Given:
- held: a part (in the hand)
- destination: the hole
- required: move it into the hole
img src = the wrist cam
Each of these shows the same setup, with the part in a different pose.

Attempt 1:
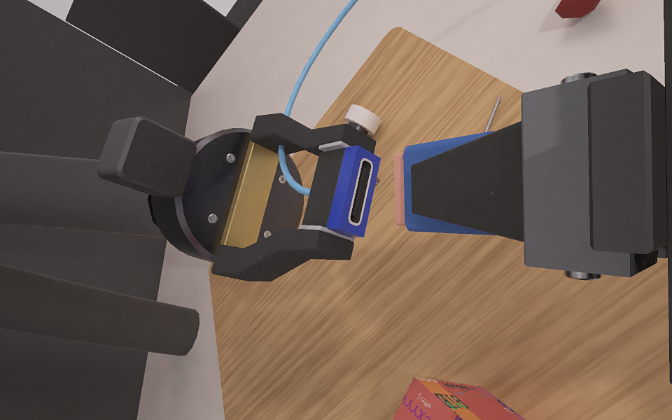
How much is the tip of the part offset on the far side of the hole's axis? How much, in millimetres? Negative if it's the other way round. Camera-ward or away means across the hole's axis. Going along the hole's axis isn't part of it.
-2.2

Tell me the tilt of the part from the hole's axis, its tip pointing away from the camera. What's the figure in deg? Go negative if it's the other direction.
0
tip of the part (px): [398, 189]

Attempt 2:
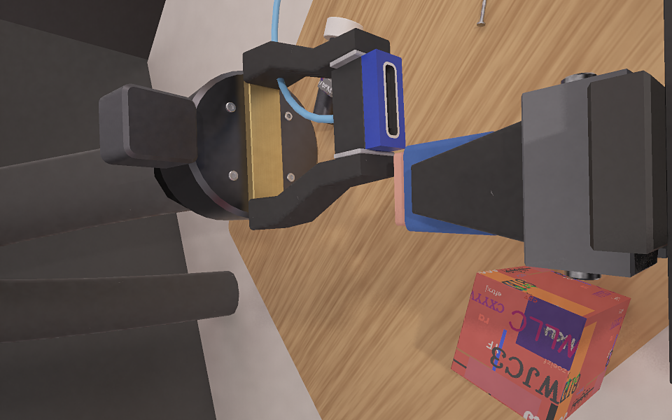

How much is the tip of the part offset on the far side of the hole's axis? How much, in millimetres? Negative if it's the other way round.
-9.2

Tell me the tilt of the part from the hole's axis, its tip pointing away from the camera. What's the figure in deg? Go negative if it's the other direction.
1
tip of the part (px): [398, 189]
